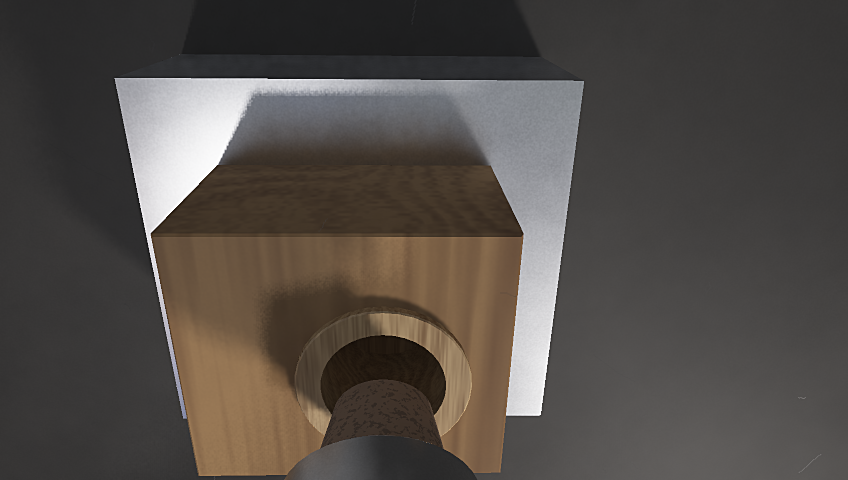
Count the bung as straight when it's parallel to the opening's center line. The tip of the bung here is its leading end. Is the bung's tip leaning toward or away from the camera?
It's leaning toward the camera.

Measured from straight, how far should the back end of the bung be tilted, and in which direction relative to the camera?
7°, toward the camera

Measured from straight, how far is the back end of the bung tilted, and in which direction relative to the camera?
7°, away from the camera

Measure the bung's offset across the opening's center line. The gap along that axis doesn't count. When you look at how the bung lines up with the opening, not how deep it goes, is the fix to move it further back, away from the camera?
No

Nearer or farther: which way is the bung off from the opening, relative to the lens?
Farther

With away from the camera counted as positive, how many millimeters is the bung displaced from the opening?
7 mm
